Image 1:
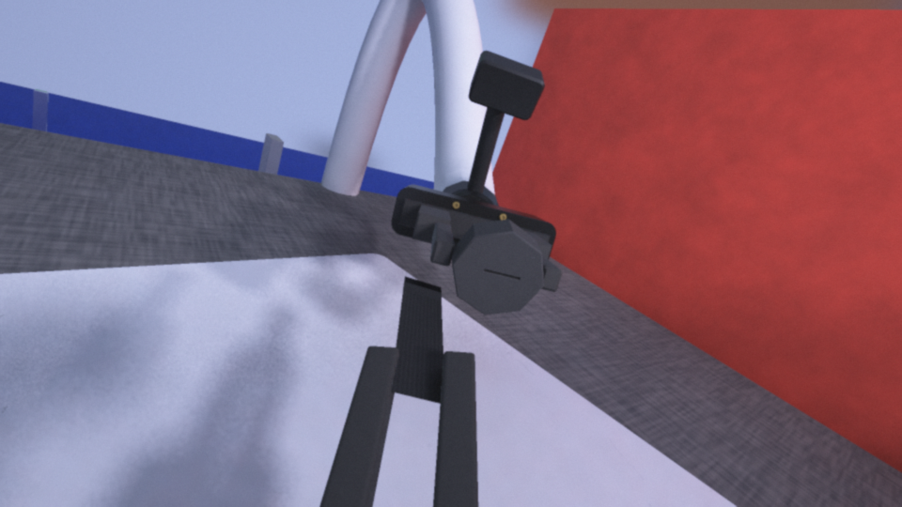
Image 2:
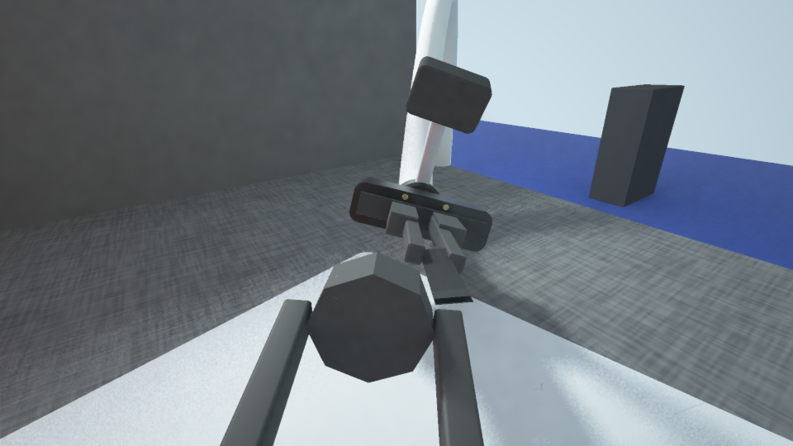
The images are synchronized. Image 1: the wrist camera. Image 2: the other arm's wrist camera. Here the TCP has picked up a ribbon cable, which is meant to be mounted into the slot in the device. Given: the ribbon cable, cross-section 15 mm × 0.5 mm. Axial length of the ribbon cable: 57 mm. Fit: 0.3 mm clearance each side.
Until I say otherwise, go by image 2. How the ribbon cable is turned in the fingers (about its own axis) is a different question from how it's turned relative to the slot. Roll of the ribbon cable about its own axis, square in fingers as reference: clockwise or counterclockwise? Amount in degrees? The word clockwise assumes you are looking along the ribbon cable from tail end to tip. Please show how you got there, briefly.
Across its tip, its midline runs from (435, 304) to (472, 301)
Square in the fingers, that would run from (436, 299) to (471, 306)
So it's rolled about 18° clockwise
Answer: 18 degrees clockwise
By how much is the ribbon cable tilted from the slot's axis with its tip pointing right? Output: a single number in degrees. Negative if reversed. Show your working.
Tip at (454, 303)
50 mm back along its center line: (434, 254)
If it were straight, that would be at (441, 249)
The difference has a component of 7.7 px left
At about 1.9 px/mm, that's 7.7 / 1.9 = 4.1 mm
Its tail end leans asin(4.1 / 50) = 5° that way, so its tip points right
Answer: 5
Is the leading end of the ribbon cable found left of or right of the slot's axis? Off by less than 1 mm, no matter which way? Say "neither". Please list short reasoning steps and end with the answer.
Tip at (454, 303), slot at (371, 301)
Gap along the axis ≈ 11.4 mm
Pushed straight in, it lands at (458, 320)
Its miss has a component of 86.0 px right
Scale that way ≈ 2.8 px/mm
Offset = 86.0 / 2.8 = 30.7 mm
Answer: Right
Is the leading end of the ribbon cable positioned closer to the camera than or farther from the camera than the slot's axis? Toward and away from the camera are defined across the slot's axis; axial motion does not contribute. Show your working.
Image 2: tip at (454, 303), slot at (371, 301)
Image 1: tip at (423, 282), slot at (501, 274)
Let g be the gap along the axis, d the offset away from image 2's camera, and s the offset to the right in image 2
s ≈ 30.7 mm
In image 2 it looks 4.3 mm out along the axis: 0.55 g - 0.82 d + 0.19 s = 4.3
In image 1 it looks -3.7 mm out along the axis: 0.45 g + 0.73 d - 0.51 s = -3.7
Solving: g = 11.3 mm, d = 9.4 mm
Answer: Farther
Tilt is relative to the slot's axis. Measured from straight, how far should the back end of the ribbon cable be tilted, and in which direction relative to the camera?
3°, toward the camera
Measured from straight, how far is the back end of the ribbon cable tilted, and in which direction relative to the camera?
3°, away from the camera
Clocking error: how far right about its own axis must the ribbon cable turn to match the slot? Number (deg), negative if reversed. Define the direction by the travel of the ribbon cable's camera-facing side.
7
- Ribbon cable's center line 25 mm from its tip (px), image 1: (421, 321)
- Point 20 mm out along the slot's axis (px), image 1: (507, 298)
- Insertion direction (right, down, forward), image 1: [0.01, -0.38, 0.93]
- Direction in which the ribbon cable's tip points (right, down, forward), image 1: [-0.05, -0.44, 0.89]
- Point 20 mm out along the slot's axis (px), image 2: (376, 273)
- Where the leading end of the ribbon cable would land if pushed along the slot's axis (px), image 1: (425, 269)
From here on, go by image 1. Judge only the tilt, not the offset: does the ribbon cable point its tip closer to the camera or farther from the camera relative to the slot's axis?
Closer
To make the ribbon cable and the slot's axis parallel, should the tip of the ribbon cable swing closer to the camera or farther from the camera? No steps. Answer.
Farther
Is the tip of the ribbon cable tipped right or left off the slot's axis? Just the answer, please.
Left
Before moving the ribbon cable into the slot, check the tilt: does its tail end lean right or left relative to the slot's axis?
Right
